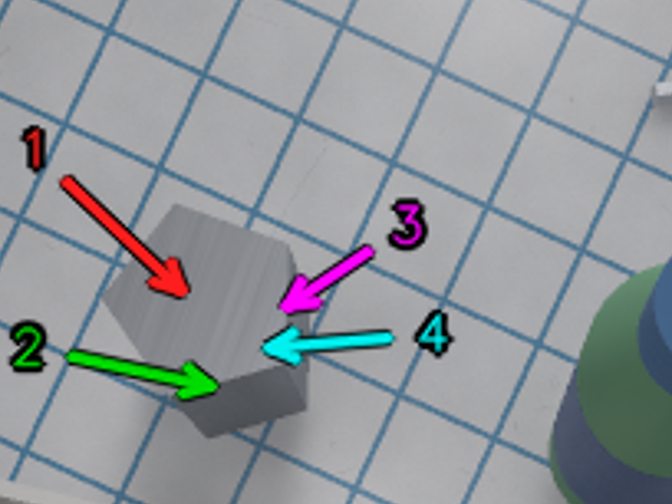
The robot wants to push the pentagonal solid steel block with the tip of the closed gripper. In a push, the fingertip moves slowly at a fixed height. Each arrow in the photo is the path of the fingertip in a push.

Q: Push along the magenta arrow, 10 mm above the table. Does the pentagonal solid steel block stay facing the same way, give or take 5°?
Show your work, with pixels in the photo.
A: The push goes from [368, 251] to [287, 306].
In the photo, it goes mostly left.
The center of mass is at [221, 330]. Projected to the push's height, it's at [230, 344].
The push's line passes through the center of mass.
Pushing left, through the center of mass, slides it with almost no turn.
Answer: Yes.
